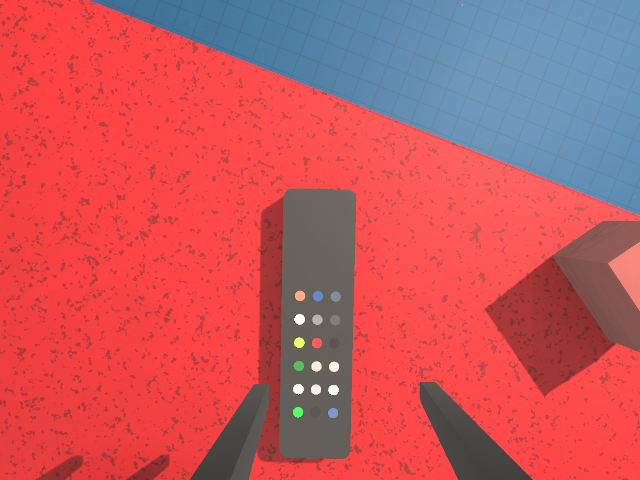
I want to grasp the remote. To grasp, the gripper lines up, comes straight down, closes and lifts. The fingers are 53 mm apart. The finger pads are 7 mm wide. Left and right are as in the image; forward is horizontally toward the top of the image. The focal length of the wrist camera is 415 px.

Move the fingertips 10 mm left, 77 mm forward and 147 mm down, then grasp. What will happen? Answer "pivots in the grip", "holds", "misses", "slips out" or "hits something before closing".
holds
